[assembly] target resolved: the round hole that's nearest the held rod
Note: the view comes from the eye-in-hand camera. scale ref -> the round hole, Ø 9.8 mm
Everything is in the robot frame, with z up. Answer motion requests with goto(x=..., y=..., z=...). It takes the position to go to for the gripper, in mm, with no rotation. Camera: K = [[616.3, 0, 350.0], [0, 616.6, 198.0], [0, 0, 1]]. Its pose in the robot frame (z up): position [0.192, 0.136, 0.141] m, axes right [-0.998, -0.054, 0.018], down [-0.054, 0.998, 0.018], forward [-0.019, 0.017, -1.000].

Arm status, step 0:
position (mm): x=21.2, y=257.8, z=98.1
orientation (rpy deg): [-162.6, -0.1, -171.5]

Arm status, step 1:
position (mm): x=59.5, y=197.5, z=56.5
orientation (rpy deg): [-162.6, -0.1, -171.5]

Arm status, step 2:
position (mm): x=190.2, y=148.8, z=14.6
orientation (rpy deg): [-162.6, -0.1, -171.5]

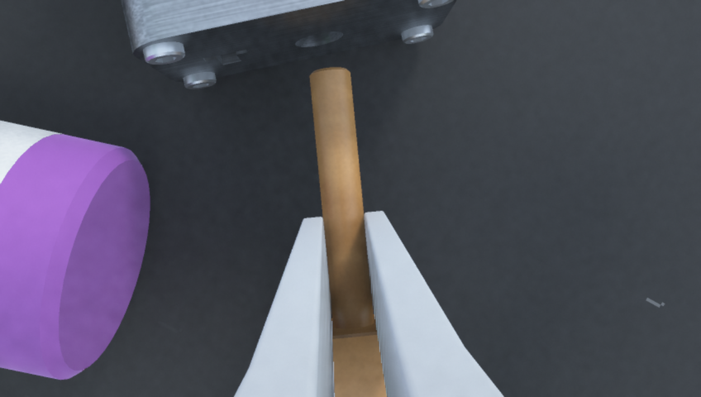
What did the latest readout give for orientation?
[-162.6, -0.1, -171.5]
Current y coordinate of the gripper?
148.8
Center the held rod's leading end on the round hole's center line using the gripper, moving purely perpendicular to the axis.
goto(x=190.9, y=149.0, z=14.9)
